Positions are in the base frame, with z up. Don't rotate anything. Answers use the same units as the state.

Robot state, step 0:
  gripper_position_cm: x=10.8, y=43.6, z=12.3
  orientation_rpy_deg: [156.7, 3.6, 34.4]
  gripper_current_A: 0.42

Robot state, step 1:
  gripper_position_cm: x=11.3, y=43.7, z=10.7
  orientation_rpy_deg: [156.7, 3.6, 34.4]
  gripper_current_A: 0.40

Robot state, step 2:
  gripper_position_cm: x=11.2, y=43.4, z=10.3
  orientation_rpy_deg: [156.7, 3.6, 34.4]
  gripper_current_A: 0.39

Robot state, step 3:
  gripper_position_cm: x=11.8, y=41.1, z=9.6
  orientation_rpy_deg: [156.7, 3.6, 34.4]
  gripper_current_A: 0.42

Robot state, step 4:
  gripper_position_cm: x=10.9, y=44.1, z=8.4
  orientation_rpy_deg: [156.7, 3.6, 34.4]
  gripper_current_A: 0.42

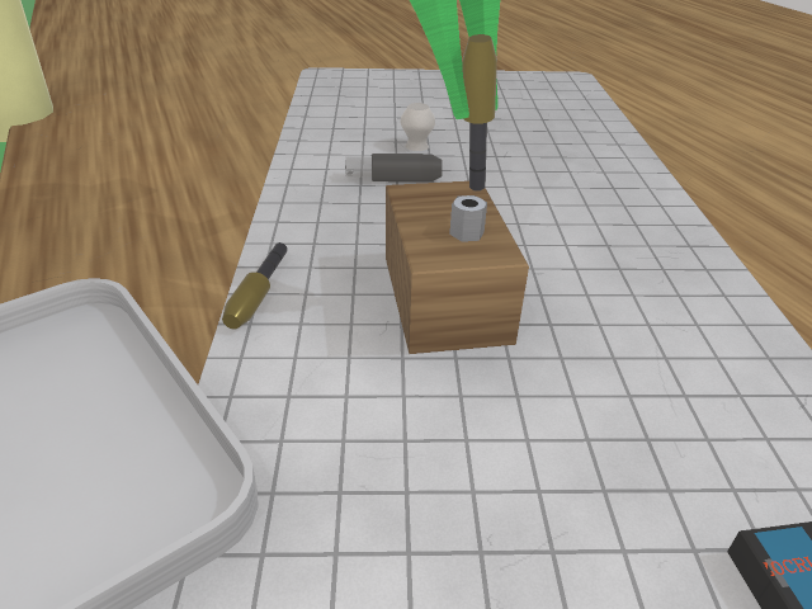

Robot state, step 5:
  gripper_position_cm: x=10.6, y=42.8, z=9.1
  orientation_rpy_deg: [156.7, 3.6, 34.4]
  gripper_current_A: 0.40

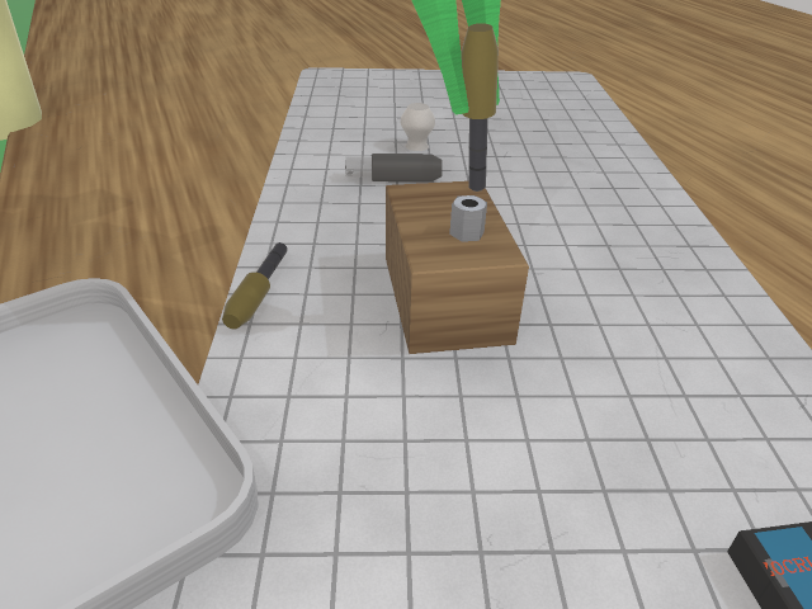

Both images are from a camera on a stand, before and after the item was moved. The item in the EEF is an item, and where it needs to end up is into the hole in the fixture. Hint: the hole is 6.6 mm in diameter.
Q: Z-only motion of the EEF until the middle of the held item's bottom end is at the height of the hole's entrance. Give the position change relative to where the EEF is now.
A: x=0.0, y=0.0, z=-0.8
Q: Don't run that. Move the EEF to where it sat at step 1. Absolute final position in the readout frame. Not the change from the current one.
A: x=11.3, y=43.7, z=10.7
